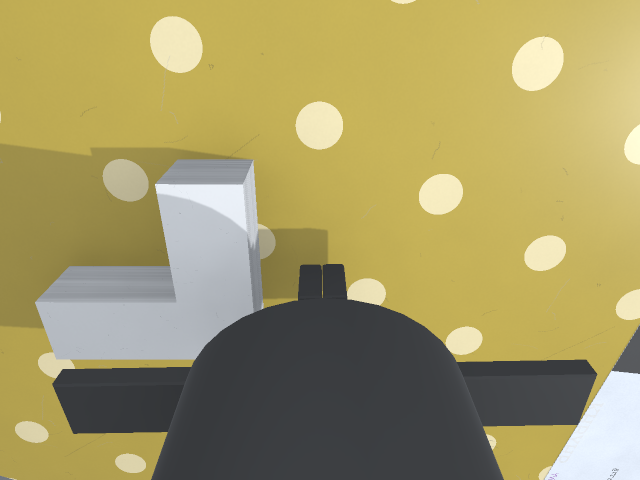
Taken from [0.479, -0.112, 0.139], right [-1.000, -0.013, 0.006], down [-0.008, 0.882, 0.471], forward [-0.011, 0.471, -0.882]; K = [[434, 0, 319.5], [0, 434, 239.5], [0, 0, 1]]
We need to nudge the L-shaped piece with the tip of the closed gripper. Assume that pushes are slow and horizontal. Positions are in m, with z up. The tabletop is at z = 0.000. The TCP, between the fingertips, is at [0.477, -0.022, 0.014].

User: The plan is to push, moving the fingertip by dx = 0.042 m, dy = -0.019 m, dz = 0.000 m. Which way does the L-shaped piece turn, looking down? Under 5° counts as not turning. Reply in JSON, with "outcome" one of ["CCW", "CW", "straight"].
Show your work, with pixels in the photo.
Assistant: The push goes from [322, 295] to [196, 247].
In the photo, it goes mostly left.
The center of mass is at [179, 283]. Projected to the push's height, it's at [177, 287].
The push's line passes above the center of mass.
Pushing left, above the center of mass, turns it counterclockwise.
Answer: {"outcome": "CCW"}
